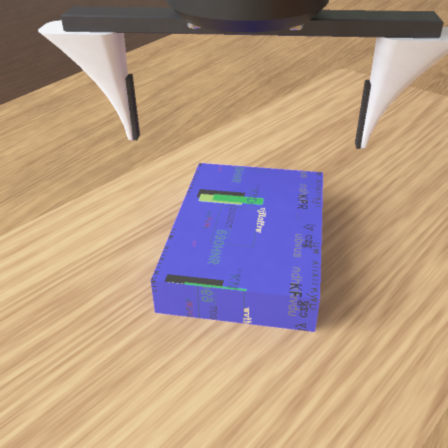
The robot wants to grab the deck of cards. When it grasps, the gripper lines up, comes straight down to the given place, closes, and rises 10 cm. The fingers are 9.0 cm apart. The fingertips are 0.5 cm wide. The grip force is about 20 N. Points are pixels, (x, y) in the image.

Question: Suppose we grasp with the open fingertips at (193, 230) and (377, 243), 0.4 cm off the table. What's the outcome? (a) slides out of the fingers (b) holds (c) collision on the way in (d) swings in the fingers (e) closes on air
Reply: c
